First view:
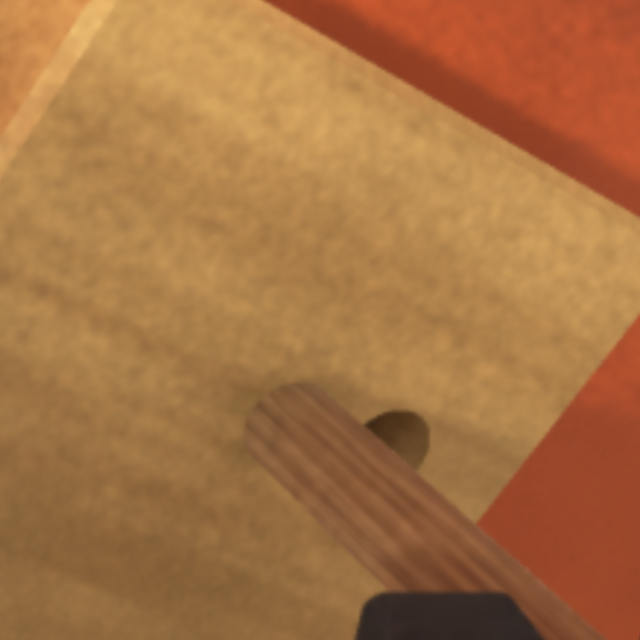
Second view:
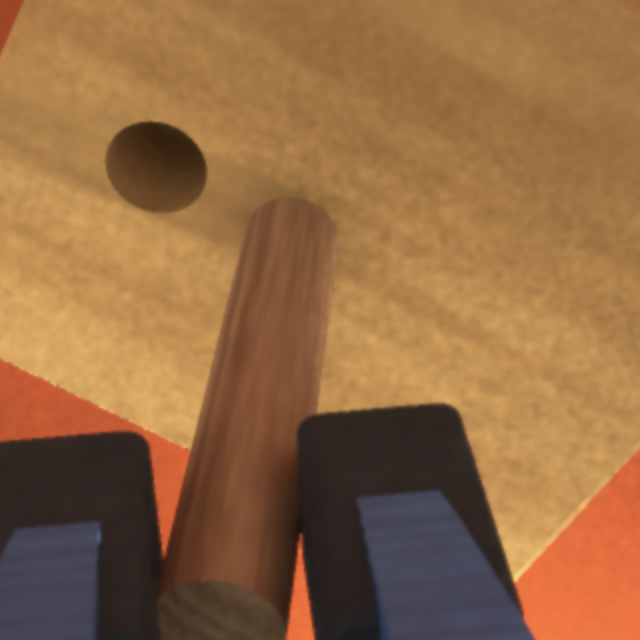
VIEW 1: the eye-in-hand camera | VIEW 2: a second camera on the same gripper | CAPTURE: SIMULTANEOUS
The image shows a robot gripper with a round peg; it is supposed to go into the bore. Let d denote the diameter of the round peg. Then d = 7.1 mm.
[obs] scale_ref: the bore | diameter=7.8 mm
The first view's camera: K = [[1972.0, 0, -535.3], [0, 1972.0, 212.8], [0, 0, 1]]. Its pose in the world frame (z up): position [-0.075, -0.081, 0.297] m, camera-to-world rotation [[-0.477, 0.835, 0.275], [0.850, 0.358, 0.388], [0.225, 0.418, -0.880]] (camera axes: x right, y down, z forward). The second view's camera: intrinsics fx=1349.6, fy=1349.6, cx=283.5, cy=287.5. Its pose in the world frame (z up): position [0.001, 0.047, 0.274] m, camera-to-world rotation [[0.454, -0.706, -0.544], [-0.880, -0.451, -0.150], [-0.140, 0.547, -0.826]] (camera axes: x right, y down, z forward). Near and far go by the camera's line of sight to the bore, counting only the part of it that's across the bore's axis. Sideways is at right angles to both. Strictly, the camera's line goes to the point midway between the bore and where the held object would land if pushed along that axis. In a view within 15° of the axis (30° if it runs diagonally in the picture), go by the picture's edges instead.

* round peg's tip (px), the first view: (287, 423)
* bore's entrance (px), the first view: (384, 453)
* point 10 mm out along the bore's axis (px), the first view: (472, 526)
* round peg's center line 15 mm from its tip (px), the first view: (411, 539)
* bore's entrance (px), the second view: (156, 168)
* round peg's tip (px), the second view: (291, 239)
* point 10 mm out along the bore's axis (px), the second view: (124, 237)
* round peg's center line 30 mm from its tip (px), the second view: (239, 513)
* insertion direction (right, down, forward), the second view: [0.14, -0.55, 0.83]
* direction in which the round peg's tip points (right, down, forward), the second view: [0.10, -0.54, 0.83]
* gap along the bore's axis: 1.3 mm
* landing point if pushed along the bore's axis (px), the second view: (294, 230)
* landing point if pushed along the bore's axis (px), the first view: (277, 414)
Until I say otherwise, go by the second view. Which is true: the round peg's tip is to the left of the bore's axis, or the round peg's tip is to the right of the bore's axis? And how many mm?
right, 11.3 mm
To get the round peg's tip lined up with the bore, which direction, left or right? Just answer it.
left
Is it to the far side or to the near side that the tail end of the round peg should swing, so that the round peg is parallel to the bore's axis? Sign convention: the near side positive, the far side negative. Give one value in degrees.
-1
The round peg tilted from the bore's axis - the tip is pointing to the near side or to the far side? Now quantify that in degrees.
far side, 1°
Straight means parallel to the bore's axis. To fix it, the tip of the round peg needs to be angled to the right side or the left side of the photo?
It needs to be angled to the right side.
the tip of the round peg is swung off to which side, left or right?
left
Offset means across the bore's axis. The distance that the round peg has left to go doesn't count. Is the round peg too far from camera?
Yes
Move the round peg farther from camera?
No
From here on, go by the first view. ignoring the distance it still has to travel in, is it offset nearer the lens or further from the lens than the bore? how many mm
nearer the lens, 10.9 mm
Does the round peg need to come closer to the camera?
No.
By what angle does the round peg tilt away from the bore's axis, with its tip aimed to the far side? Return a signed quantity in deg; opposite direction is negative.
1
